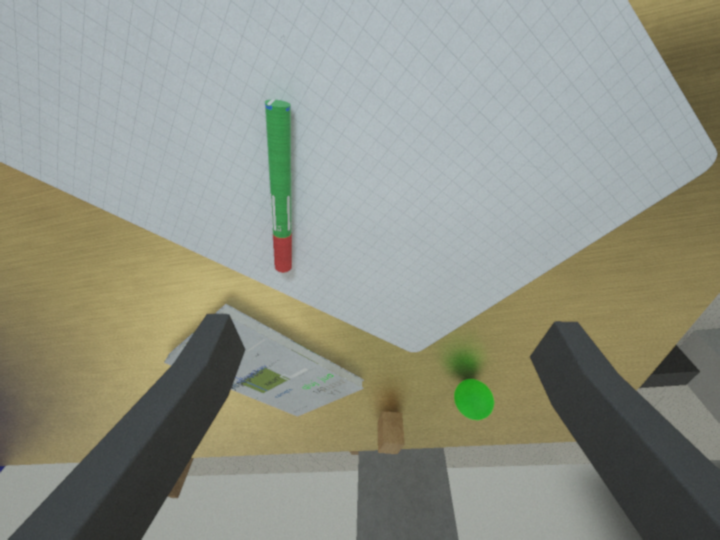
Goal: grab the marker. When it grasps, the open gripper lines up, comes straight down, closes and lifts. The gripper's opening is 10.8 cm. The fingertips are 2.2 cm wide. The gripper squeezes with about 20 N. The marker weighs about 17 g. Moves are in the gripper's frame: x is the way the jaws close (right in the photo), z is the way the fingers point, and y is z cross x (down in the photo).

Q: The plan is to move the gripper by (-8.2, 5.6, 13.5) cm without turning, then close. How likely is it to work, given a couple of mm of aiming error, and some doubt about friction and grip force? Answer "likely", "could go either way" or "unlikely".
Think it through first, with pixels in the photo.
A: Open fingertips: (213, 238) and (342, 240)
Their height above the table: 1.8 cm
Way in: clear.
Between the pads: nothing. They close 0.2 cm short of it.
Answer: unlikely

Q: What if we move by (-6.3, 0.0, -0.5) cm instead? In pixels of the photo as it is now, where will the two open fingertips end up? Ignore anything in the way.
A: (57, 341) and (363, 348)

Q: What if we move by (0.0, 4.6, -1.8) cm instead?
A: (254, 435) and (513, 443)

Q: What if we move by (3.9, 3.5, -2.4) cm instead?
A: (346, 443) and (637, 452)

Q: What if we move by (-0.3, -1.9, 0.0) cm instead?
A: (214, 297) and (557, 305)

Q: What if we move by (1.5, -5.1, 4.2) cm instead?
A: (282, 148) and (593, 152)

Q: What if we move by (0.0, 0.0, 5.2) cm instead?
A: (273, 245) and (494, 249)

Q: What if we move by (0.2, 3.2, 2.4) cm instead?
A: (275, 332) and (496, 337)

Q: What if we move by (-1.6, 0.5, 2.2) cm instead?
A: (221, 296) and (475, 302)
